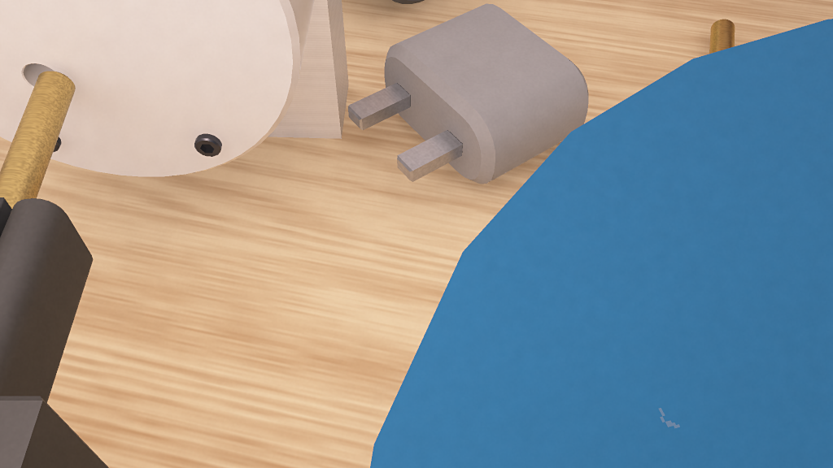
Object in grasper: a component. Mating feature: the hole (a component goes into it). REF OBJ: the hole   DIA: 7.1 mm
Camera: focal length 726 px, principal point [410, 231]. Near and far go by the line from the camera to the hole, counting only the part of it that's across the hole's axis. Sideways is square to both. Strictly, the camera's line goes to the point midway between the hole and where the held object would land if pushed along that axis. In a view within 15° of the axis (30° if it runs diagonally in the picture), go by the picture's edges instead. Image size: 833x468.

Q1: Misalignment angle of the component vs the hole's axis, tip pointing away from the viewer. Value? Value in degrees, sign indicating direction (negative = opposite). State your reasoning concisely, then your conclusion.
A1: Tip at [57, 80]
20 mm back along its center line: [27, 160]
If it were straight, that would be at [20, 153]
The difference has a component of 3.7 px away from the viewer
At about 3.32 px/mm, that's 3.7 / 3.32 = 1.1 mm
Its back end leans asin(1.1 / 20) = 3° that way, so its tip points toward the viewer
Answer: -3
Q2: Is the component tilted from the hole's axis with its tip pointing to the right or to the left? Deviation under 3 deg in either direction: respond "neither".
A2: left
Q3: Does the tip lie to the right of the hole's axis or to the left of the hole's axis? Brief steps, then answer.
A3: Tip at [57, 80], hole at [42, 78]
Gap along the axis ≈ 0.4 mm
Pushed straight in, it lands at [58, 79]
Its miss has a component of 15.0 px to the right
Scale that way ≈ 5.73 px/mm
Offset = 15.0 / 5.73 = 2.6 mm
Answer: right
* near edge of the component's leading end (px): [62, 73]
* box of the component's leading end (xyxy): [43, 71, 72, 90]
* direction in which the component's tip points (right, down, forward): [0.01, -0.84, 0.54]
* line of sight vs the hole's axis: 48 deg
